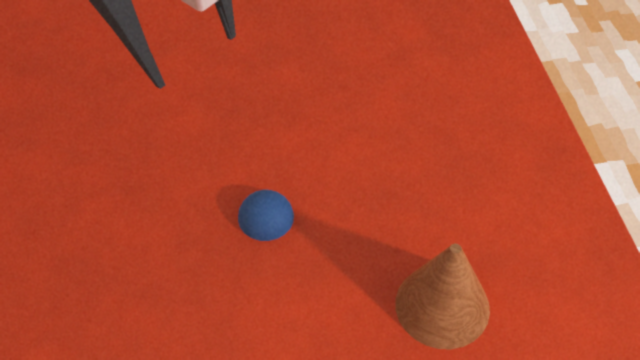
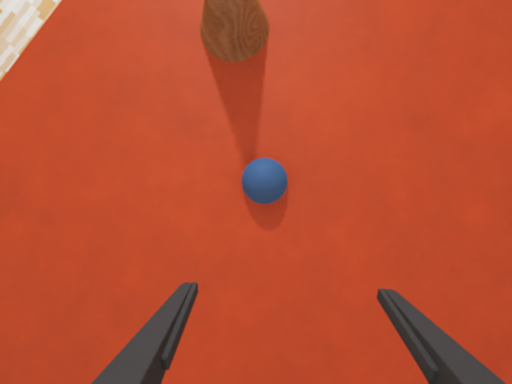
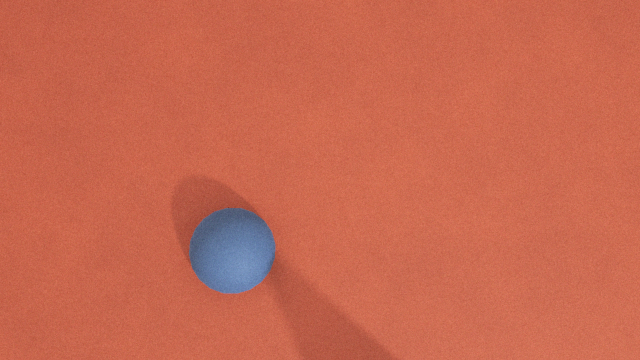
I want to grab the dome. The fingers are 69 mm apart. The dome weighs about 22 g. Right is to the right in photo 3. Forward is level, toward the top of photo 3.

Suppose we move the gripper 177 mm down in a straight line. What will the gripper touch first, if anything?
The table
